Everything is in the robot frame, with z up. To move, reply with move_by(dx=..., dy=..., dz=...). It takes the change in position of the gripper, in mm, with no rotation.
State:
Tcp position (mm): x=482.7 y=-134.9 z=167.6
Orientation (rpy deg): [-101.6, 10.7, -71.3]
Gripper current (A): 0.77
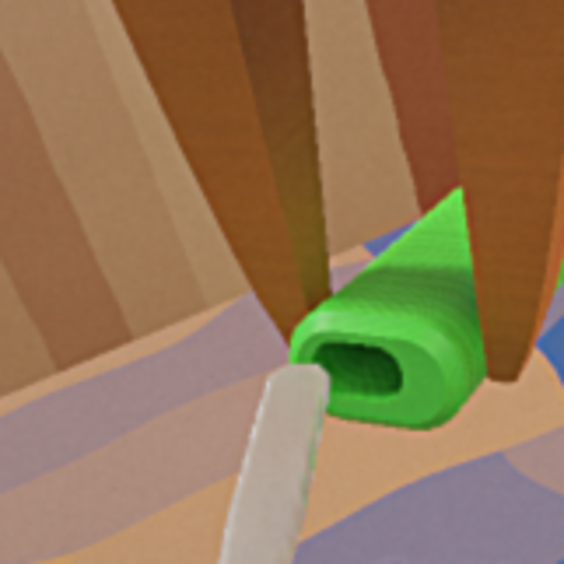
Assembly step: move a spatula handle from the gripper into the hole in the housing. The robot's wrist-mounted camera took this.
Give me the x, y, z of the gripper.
x=482.7 y=-134.9 z=167.6
